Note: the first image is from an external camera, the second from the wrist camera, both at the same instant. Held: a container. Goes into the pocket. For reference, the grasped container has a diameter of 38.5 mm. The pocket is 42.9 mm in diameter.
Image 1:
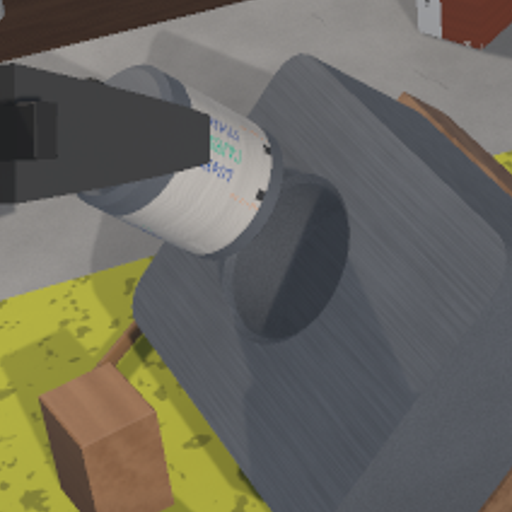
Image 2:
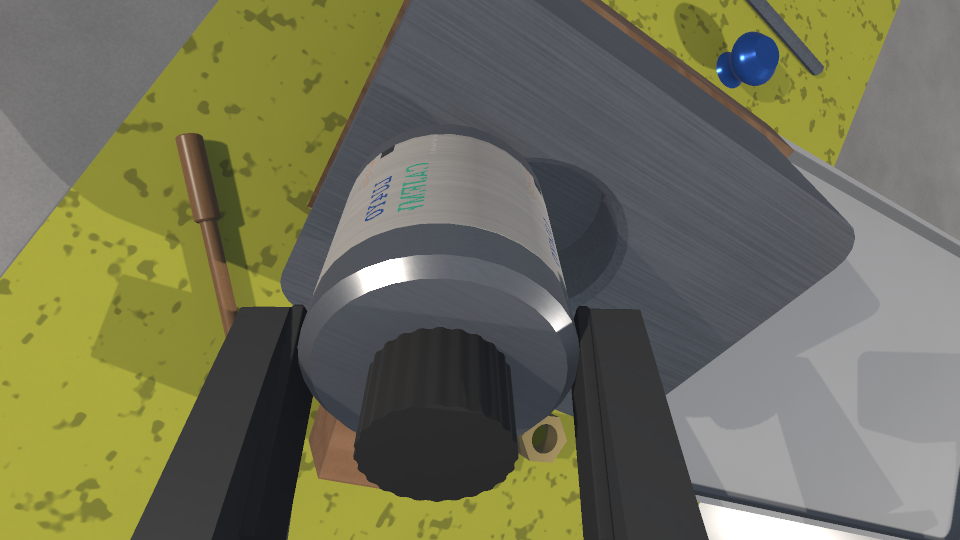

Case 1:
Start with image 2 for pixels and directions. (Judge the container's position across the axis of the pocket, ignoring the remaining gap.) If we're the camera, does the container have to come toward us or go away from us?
away from us
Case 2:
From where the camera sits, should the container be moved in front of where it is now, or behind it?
behind
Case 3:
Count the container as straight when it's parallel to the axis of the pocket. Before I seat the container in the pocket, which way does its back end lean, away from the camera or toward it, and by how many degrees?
Toward the camera, by 3 degrees.
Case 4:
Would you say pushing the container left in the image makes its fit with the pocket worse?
Yes
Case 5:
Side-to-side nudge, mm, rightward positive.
17 mm
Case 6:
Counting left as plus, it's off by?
17 mm
